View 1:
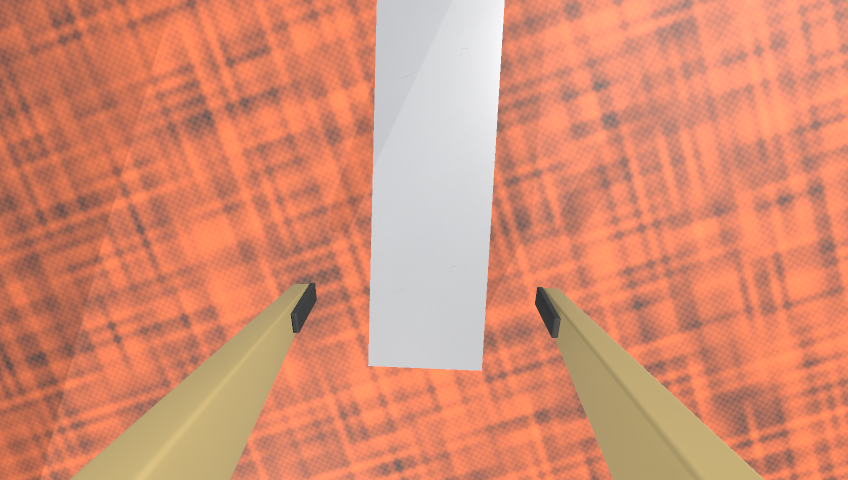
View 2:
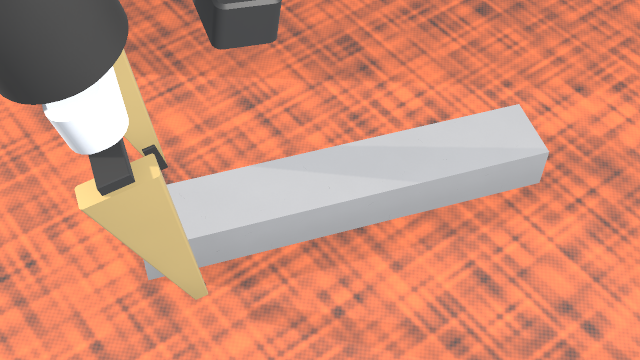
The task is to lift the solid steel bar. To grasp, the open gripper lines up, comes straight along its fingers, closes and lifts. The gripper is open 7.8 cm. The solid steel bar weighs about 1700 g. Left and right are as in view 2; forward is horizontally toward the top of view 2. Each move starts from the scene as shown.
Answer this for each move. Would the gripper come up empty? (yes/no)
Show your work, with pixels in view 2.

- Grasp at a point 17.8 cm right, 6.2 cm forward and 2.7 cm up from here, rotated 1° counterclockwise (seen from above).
Open fingertips: [484, 60] and [552, 159]
Their height above the table: 4.0 cm
Way in: clear.
Between the pads: nothing. They close 1.3 cm short of it.
Answer: yes

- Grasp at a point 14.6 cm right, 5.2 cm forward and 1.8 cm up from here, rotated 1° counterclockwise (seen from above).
Open fingertips: [427, 82] and [490, 184]
Their height above the table: 3.2 cm
Way in: clear.
Between the pads: nothing. They close 0.5 cm short of it.
Answer: yes
